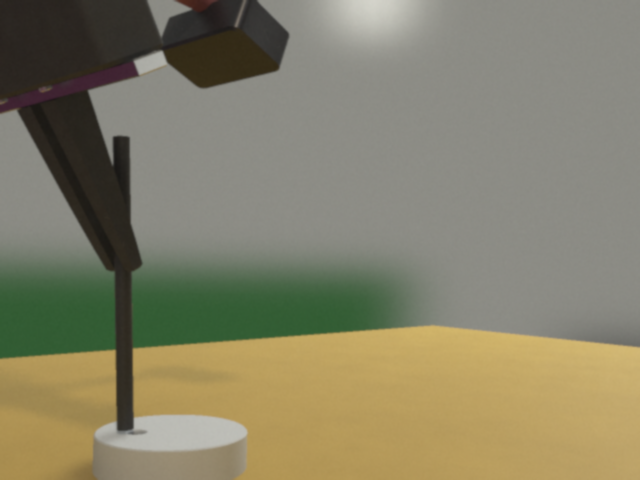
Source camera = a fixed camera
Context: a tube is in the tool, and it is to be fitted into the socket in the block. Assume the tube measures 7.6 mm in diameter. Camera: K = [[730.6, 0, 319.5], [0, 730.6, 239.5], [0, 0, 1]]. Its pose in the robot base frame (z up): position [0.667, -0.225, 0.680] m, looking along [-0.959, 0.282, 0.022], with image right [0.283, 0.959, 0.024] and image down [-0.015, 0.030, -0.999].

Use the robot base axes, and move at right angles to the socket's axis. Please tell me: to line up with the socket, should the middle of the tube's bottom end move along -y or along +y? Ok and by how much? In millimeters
5.0 mm +y
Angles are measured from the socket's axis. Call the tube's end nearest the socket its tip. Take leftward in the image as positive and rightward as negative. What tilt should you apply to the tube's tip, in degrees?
2°
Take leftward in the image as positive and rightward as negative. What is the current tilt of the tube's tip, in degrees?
-2°
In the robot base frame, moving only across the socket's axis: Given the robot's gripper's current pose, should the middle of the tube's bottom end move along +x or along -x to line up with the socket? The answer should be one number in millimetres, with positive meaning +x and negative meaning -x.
-1.1
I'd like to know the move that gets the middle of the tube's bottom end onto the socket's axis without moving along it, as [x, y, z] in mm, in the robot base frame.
[-1.1, 5.0, 0.0]
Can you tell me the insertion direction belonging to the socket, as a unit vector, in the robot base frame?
[0.00, 0.00, -1.00]
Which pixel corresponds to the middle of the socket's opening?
[136, 432]
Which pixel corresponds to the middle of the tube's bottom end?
[125, 428]
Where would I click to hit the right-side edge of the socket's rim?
[146, 431]
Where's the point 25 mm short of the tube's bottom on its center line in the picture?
[124, 373]
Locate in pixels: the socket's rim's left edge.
[126, 432]
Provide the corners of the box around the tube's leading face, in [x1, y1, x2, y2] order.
[116, 426, 133, 431]
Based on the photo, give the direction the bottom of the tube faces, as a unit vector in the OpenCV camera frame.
[0.01, 1.00, 0.00]
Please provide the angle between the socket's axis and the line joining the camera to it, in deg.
77
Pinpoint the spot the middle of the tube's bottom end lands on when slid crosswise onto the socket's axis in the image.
[136, 427]
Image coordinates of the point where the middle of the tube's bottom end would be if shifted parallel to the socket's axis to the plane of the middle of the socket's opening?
[125, 433]
